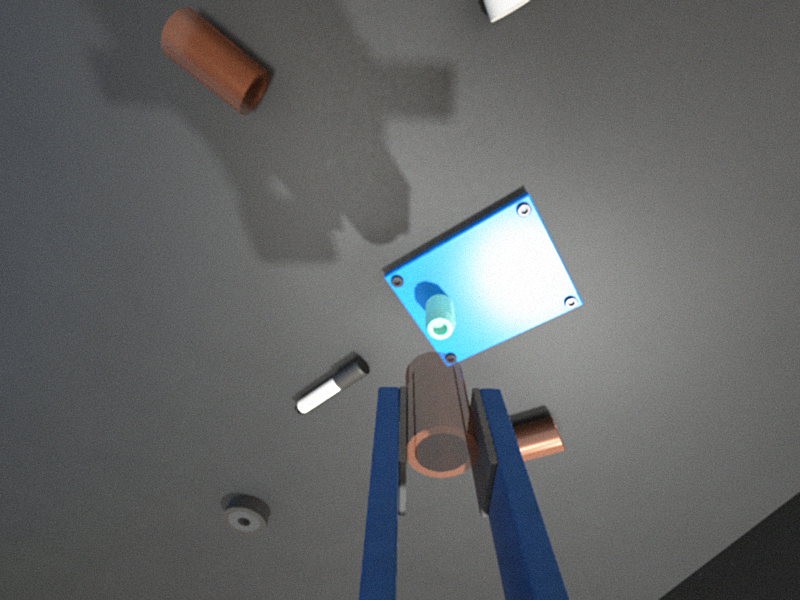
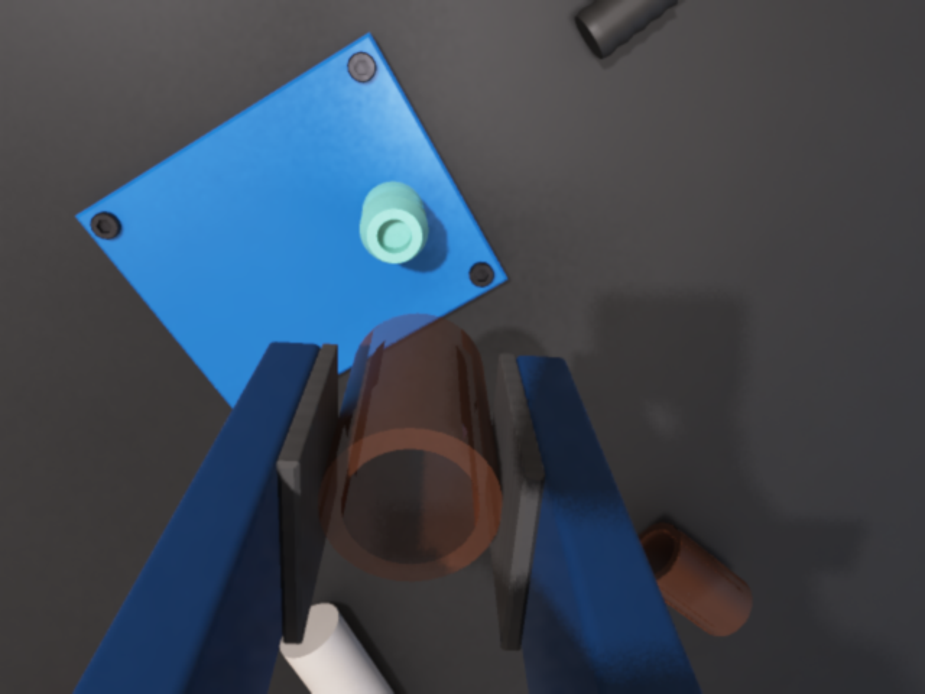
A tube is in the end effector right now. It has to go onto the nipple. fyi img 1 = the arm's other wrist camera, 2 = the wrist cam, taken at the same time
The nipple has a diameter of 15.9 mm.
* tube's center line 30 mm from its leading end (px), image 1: (440, 435)
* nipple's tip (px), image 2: (394, 236)
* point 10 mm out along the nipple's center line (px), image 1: (440, 339)
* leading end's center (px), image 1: (433, 374)
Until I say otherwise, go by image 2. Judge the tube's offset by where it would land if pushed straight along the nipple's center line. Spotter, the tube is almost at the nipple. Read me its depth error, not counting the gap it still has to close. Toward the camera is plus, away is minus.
-10.4 mm
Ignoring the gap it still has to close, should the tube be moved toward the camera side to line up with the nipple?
Yes
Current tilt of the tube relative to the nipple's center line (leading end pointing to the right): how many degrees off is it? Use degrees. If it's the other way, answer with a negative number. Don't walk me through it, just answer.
+4
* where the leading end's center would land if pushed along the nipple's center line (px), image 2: (409, 280)
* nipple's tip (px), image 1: (440, 329)
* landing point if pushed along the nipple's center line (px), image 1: (433, 311)
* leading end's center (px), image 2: (418, 374)
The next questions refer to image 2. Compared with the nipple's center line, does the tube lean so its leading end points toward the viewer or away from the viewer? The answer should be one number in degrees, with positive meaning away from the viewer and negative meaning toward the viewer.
0
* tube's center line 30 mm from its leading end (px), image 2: (412, 475)
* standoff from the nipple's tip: 50.4 mm
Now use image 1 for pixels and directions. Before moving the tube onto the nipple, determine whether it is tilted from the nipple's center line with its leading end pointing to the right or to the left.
left
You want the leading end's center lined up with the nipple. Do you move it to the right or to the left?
right
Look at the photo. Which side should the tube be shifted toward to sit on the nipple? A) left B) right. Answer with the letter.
B
